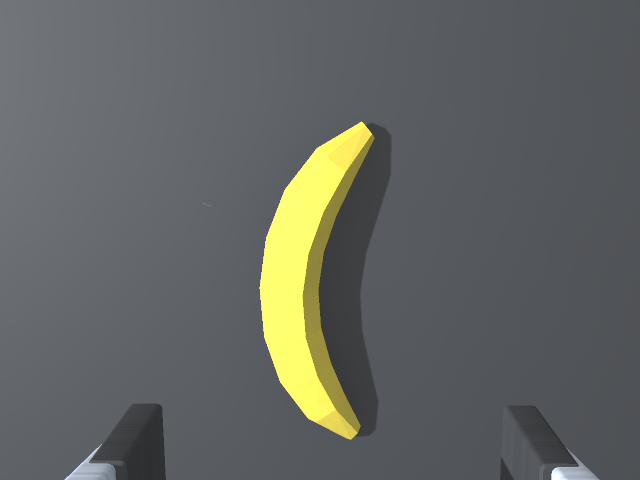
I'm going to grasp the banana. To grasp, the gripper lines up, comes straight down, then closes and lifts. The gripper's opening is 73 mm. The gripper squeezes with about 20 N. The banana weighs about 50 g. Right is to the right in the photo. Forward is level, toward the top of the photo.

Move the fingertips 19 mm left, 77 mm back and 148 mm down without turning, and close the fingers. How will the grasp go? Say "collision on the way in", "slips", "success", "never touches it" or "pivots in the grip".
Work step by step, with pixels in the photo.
Open fingertips: [215, 438] and [369, 439]
Their height above the table: 9 mm
Way in: clear.
The fingers overlap it by 5 mm from their tips.
They meet a corner or a slope.
That's too steep for friction to hold.
Answer: slips
